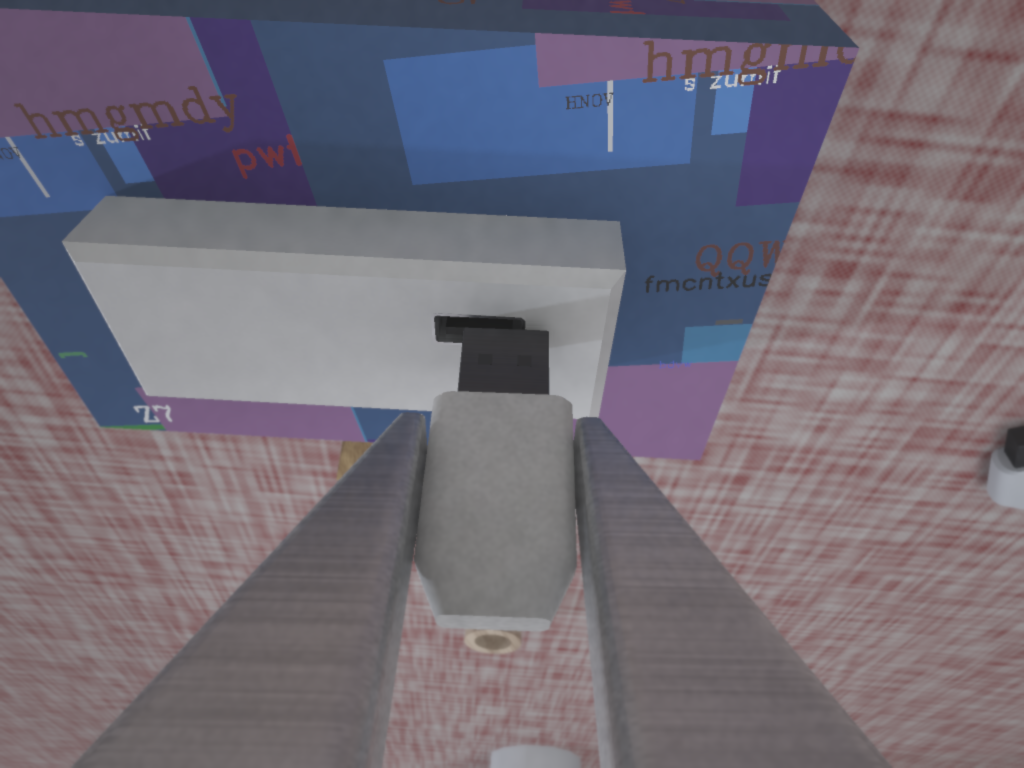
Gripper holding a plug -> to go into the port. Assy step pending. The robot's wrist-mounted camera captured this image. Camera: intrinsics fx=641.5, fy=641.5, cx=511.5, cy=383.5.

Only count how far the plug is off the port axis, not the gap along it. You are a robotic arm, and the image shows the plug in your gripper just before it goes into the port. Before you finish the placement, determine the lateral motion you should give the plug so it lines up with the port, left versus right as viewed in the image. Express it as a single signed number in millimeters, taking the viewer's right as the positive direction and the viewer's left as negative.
-4 mm
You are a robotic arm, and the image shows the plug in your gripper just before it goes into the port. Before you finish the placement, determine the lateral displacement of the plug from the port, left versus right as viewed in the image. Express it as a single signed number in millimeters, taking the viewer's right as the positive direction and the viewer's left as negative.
+4 mm
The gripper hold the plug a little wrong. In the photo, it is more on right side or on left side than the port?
Right side
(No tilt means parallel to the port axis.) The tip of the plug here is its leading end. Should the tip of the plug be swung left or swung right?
It should be swung right.
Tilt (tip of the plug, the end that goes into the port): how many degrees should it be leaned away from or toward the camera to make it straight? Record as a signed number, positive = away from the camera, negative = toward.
8.6°
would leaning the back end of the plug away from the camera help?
no
